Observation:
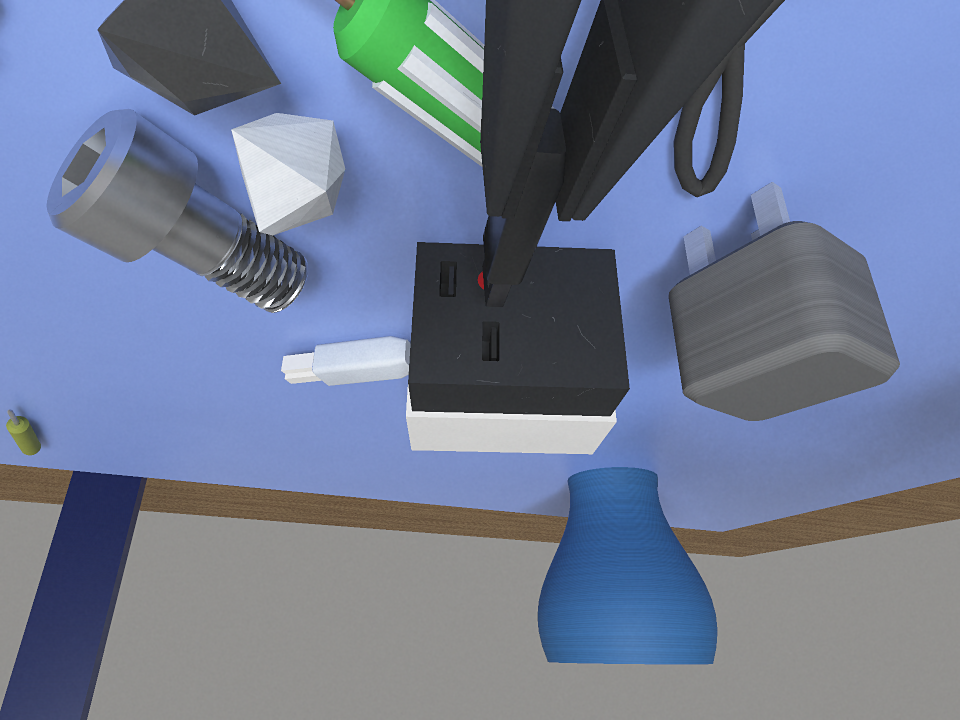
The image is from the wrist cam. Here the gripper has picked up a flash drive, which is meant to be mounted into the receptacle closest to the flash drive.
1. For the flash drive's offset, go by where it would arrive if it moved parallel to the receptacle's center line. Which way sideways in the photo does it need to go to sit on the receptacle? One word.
right

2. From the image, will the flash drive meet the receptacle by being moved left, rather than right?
No

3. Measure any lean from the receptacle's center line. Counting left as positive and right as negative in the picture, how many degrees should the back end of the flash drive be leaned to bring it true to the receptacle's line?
6°

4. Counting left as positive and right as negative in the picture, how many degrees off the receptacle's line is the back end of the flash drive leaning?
-6°

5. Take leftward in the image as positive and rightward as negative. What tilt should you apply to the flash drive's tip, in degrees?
-6°

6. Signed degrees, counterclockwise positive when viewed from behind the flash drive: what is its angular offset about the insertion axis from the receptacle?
+5

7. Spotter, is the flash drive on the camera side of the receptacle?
No
